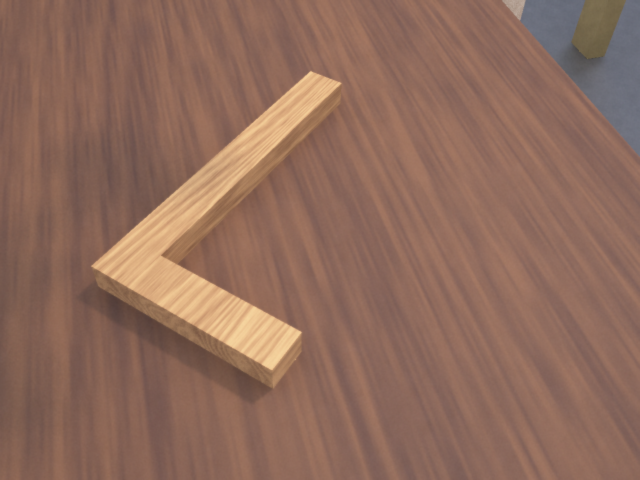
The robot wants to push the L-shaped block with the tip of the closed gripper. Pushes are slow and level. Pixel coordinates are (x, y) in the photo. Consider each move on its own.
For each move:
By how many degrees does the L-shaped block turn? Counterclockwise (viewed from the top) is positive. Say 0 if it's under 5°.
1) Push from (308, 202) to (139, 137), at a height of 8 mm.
31
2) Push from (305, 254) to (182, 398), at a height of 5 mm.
-16
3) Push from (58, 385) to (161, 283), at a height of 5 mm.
0
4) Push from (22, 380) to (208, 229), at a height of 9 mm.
0
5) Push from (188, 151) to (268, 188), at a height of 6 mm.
-19
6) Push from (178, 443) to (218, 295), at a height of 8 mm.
0
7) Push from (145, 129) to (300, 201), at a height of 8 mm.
-30
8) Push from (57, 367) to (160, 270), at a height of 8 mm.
0
